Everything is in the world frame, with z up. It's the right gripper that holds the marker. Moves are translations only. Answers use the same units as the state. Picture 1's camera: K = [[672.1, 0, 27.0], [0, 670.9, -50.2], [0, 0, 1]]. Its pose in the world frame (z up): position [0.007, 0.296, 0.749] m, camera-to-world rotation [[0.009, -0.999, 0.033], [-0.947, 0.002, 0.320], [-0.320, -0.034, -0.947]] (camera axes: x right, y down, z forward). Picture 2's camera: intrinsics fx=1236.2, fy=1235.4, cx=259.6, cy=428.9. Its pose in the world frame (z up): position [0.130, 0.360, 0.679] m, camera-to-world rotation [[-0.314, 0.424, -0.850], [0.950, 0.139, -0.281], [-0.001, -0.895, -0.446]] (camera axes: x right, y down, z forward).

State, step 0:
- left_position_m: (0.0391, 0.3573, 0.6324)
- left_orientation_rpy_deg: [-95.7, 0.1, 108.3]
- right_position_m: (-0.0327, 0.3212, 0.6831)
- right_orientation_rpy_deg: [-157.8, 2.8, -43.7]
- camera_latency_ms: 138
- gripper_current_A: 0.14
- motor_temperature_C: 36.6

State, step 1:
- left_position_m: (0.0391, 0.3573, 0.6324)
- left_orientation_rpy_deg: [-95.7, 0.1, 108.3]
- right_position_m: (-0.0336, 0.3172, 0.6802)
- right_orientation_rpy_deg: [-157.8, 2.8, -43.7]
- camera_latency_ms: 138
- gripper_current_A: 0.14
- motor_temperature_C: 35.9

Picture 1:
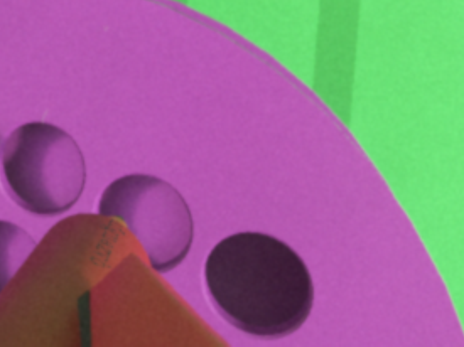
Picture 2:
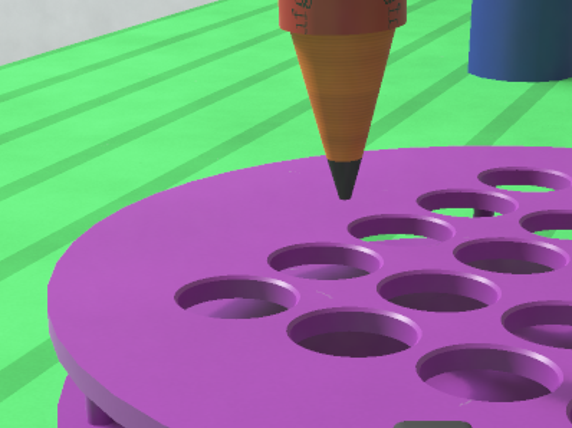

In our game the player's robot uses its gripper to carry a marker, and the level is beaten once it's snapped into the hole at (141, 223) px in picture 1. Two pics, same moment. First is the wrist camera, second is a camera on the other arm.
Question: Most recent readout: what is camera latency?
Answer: 138 ms

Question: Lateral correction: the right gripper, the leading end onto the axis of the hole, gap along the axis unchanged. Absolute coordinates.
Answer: (-0.0423, 0.3170, 0.6802)

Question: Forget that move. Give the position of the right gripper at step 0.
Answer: (-0.0327, 0.3212, 0.6831)
